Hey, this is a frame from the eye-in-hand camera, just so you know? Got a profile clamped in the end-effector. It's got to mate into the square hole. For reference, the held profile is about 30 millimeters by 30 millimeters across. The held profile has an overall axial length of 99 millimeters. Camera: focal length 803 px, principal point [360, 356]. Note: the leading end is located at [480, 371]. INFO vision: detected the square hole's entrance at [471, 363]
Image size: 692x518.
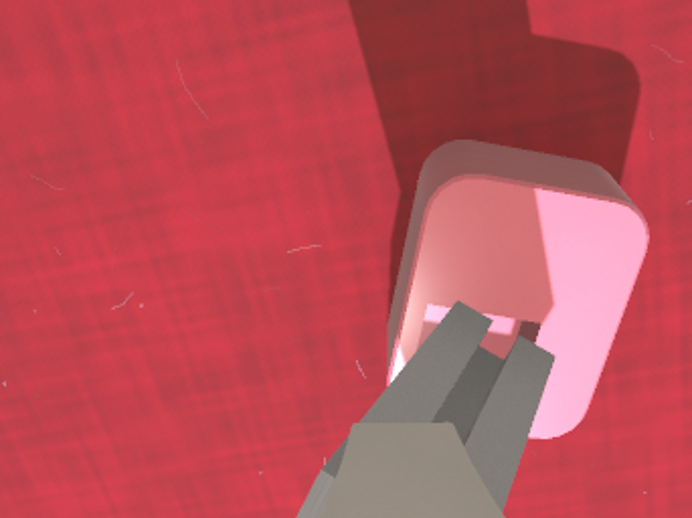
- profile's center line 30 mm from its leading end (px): [455, 415]
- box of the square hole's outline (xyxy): [404, 304, 541, 418]
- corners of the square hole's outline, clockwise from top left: [427, 304], [541, 323], [511, 418], [404, 401]
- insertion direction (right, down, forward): [0.03, -0.49, 0.87]
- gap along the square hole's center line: 6.0 mm
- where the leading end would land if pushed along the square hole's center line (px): [478, 361]
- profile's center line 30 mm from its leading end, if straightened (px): [492, 434]
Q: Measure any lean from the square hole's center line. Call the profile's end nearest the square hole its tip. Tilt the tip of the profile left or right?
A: Left
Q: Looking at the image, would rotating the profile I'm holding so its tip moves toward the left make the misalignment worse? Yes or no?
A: No
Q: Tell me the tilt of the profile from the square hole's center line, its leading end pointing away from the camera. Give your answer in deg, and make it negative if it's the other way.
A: +12
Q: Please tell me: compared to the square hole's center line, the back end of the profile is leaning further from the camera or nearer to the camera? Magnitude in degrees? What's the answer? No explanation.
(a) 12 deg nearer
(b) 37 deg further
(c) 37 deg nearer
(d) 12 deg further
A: a
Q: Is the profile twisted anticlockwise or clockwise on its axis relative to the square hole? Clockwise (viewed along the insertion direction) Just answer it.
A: clockwise
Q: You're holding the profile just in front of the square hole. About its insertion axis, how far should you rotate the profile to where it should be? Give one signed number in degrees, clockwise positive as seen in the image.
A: -14°
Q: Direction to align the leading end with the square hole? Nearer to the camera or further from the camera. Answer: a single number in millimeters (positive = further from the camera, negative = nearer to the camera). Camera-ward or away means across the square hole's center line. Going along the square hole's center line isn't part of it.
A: +0.4
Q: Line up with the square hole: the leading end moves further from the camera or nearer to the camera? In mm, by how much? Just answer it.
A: further, 0.4 mm
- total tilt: 19 deg
